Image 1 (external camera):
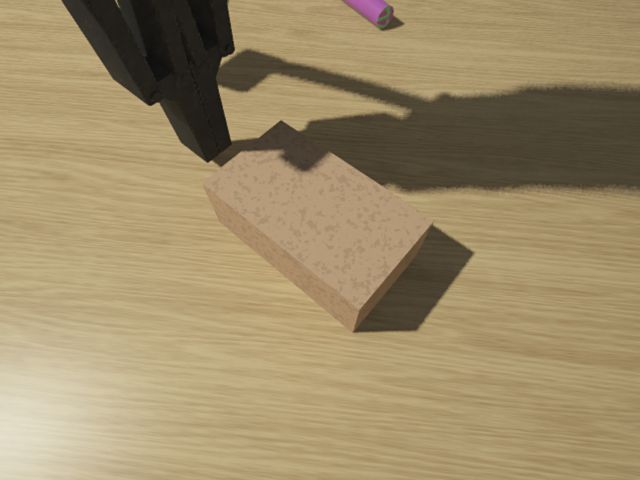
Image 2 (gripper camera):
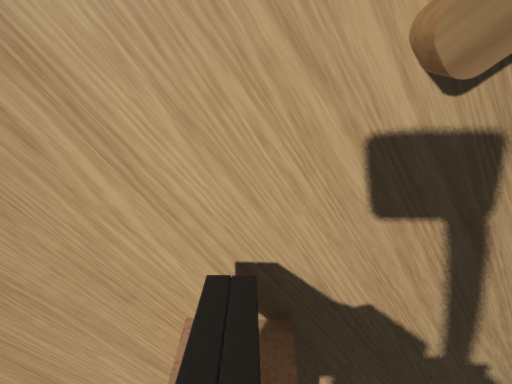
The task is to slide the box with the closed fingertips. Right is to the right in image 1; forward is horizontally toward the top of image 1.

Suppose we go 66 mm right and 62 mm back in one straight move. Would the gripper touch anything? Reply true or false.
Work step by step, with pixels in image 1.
Path of the gripper's tip: [206, 143] to [324, 239]
Height above the table: 15 mm to 15 mm
After 25 mm, a finger hits the box at [228, 163].
Answer: true
